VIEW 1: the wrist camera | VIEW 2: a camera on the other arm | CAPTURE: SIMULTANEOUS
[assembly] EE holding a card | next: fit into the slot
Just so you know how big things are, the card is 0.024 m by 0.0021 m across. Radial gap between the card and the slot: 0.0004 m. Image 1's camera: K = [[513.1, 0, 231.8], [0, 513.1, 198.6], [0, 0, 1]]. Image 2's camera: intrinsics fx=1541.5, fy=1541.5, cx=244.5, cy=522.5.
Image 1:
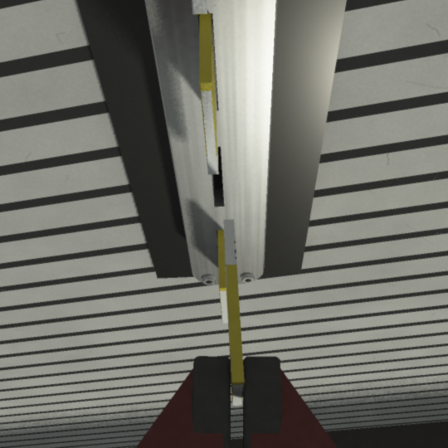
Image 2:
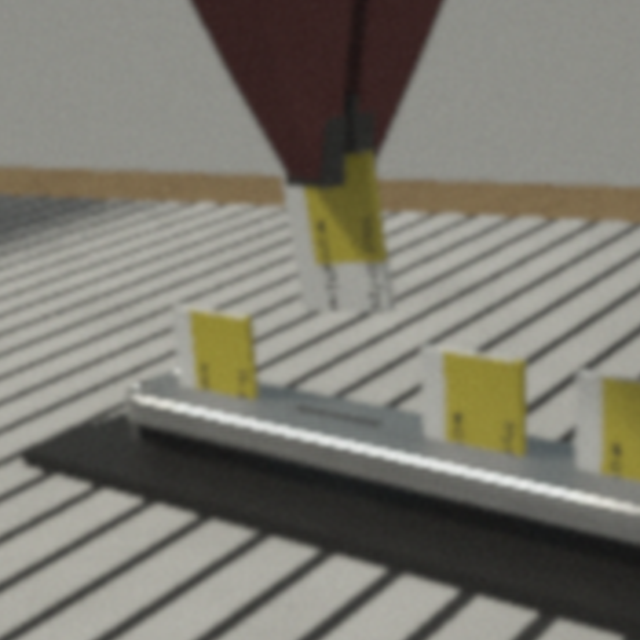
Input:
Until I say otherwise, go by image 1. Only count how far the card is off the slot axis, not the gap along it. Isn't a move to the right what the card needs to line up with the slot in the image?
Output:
No
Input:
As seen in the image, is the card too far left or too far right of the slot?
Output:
Too far right
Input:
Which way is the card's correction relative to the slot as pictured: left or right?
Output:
Left
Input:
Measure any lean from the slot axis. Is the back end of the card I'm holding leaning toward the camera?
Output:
No.
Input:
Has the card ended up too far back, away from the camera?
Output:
No
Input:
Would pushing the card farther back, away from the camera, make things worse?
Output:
No
